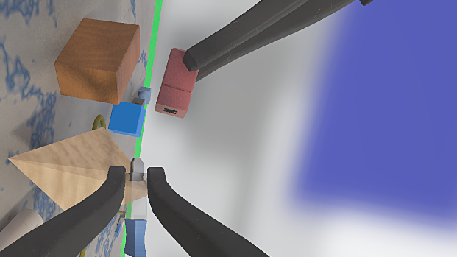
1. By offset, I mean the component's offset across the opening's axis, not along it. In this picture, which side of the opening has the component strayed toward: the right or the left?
It has strayed toward the left.
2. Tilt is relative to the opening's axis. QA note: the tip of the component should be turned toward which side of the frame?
Right
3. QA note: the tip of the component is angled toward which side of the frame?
Left
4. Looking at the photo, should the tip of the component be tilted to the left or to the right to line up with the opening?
To the right.
